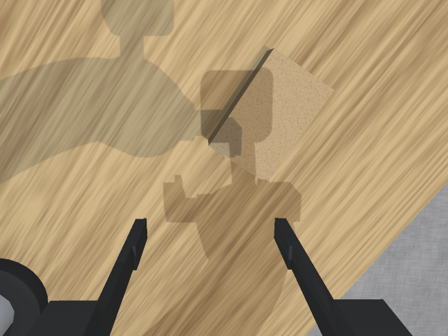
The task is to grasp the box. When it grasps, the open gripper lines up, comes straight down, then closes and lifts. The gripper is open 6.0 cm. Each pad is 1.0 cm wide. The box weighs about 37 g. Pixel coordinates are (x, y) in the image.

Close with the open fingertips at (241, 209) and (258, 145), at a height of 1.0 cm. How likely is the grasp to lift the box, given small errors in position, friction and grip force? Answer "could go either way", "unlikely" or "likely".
unlikely
